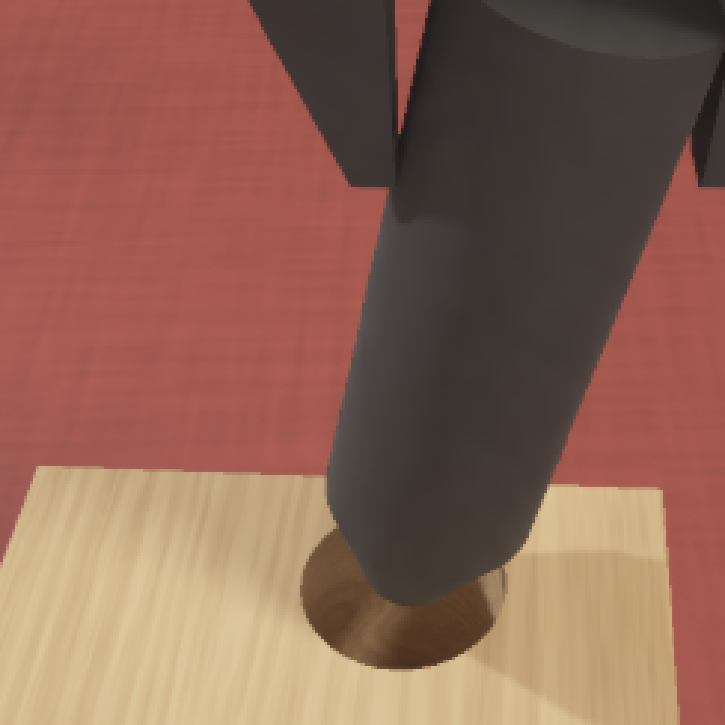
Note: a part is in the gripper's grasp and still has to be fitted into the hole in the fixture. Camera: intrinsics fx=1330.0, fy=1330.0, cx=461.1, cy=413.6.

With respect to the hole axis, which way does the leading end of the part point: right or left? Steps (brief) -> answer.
Leading end at (406, 571)
50 mm back along its center line: (488, 307)
If it were straight, that would be at (393, 297)
The difference has a component of 93.9 px right
At about 8.78 px/mm, that's 93.9 / 8.78 = 10.7 mm
Its top leans asin(10.7 / 50) = 12° that way, so its leading end points left
So: left

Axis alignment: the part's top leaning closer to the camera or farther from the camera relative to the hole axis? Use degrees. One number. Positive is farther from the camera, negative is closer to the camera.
-1
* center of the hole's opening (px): (403, 583)
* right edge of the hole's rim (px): (506, 577)
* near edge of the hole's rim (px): (407, 669)
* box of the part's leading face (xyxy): [364, 537, 448, 606]
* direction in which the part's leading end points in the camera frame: [-0.21, 0.69, 0.70]
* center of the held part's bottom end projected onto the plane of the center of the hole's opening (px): (407, 583)
